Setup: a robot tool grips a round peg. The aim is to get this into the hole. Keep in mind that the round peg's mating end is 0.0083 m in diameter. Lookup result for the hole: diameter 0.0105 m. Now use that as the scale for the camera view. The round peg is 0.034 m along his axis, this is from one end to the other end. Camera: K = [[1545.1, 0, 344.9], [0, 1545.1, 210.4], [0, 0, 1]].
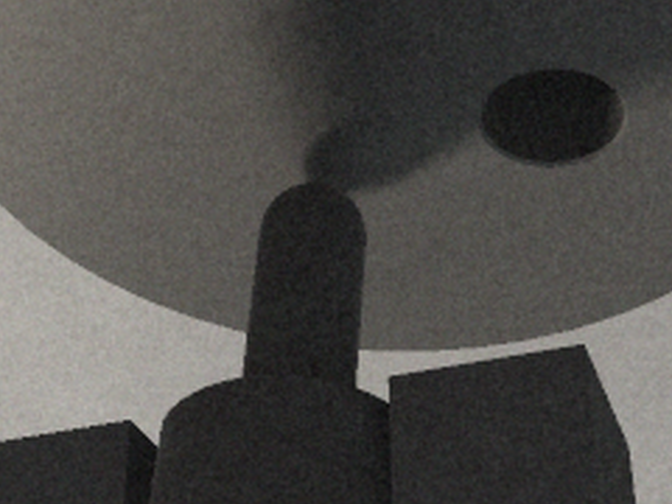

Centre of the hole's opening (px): (552, 120)
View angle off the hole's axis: 49°
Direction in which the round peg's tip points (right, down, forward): [0.06, -0.80, 0.60]
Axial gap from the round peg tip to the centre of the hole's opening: 1.0 mm
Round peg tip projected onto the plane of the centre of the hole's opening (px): (317, 184)

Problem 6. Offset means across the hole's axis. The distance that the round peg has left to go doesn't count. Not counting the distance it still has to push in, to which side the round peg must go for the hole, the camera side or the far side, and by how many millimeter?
To the camera side, 8.7 mm.

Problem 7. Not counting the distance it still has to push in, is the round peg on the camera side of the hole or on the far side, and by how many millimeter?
On the far side, 8.7 mm.
